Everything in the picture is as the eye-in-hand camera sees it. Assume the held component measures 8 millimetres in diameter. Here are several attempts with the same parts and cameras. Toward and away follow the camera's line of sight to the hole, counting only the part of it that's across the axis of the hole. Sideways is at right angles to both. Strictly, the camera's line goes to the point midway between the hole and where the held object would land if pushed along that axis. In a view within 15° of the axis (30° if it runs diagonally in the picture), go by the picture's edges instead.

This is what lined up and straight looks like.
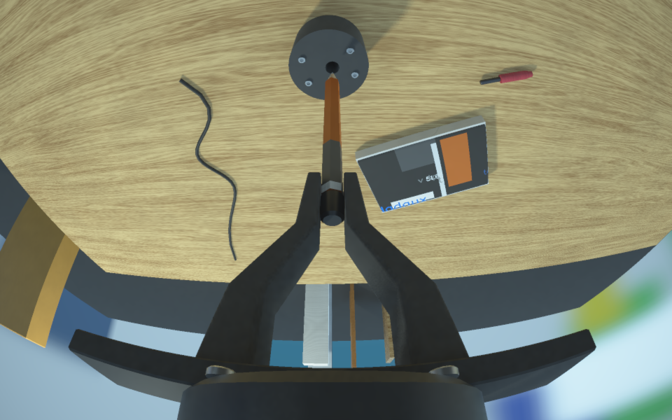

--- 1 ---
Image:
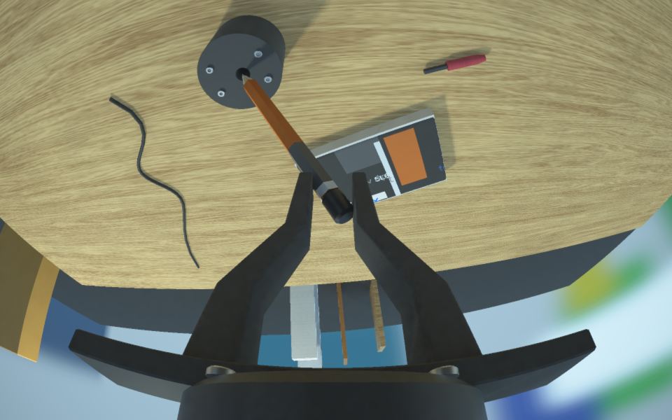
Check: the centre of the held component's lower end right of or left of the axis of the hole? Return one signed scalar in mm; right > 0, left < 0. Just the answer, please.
0

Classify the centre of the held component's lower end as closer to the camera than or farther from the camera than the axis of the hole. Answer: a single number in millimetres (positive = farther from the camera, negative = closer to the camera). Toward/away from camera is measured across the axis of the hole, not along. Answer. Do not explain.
0

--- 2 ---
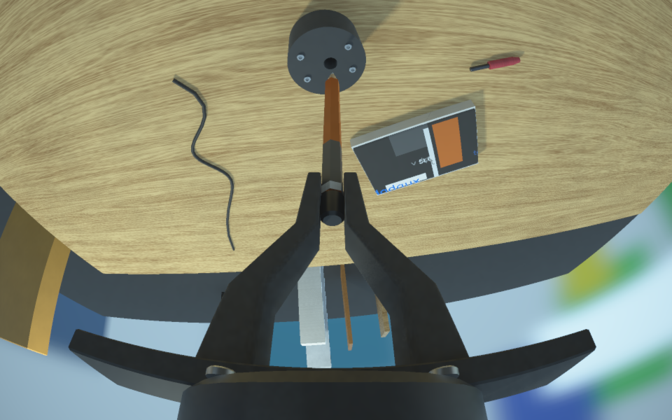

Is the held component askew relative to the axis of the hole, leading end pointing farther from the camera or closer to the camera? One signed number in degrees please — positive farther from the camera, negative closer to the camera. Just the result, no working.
5

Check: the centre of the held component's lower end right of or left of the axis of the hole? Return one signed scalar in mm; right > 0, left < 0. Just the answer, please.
0

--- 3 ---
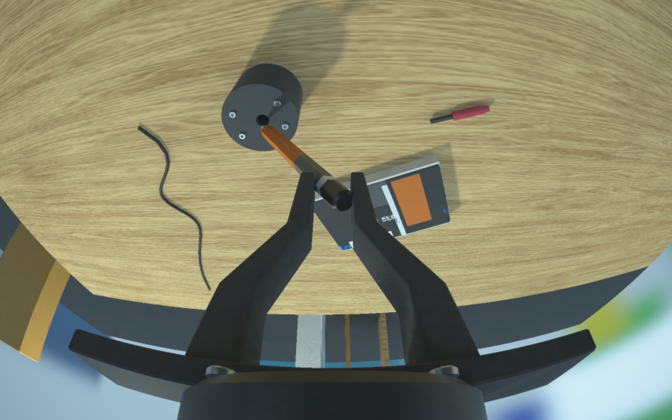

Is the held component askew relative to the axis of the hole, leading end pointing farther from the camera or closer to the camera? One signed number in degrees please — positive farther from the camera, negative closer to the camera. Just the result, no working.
26

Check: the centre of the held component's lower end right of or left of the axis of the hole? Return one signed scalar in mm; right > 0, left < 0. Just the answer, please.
1

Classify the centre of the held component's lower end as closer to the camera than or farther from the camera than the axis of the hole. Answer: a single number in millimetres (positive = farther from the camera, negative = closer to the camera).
3

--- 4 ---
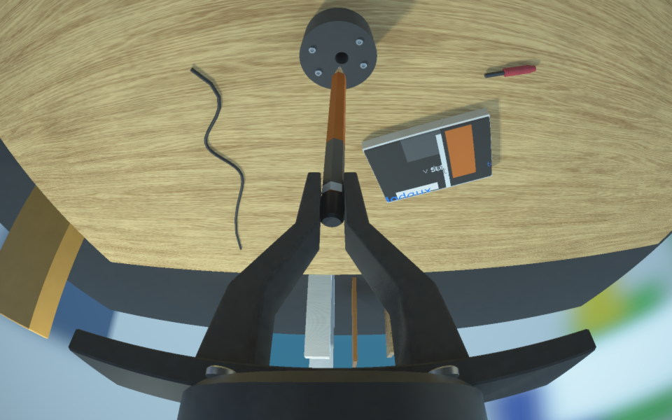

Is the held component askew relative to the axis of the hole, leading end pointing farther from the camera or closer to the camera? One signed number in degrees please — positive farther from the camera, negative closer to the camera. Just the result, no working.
-2

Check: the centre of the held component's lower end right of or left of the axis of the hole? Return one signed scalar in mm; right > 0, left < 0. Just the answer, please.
-1

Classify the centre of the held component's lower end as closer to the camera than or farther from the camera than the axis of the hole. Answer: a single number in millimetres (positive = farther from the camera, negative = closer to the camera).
-2

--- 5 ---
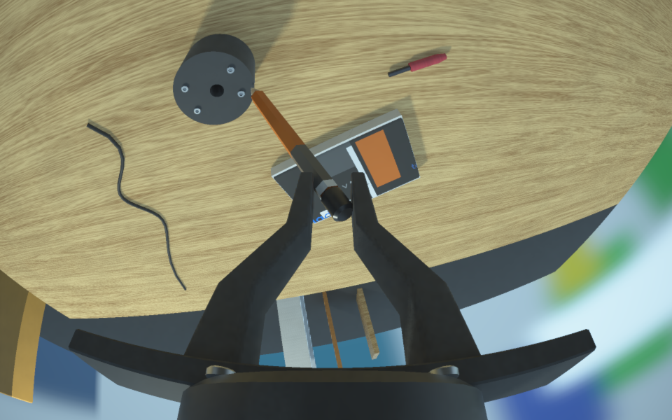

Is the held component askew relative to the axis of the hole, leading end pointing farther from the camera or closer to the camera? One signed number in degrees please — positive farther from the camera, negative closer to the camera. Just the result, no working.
6

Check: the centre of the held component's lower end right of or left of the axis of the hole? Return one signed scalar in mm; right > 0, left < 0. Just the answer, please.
20
